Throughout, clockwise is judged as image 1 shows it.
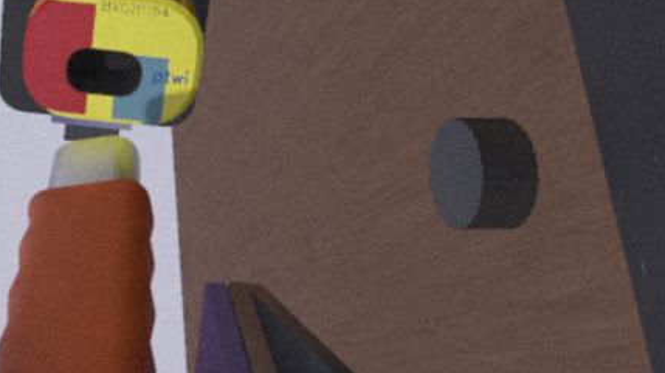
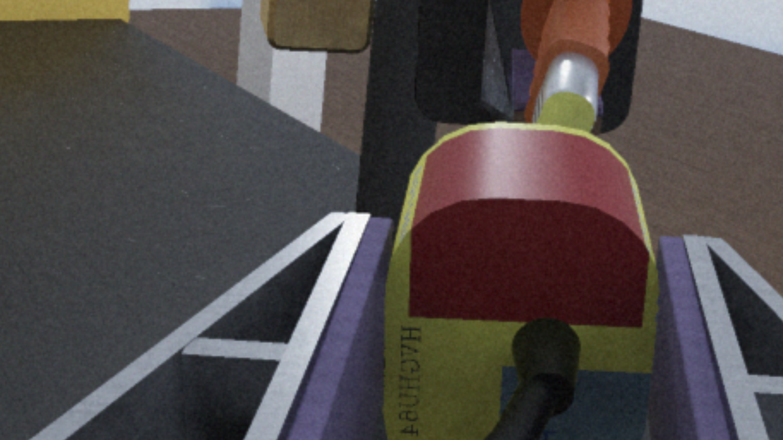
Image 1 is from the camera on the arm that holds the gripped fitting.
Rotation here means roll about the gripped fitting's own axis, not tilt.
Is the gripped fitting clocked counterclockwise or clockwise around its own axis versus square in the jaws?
counterclockwise
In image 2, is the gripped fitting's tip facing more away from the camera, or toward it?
toward
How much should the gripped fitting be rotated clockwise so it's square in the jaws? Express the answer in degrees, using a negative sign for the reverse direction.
14
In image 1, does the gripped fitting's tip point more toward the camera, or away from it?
away
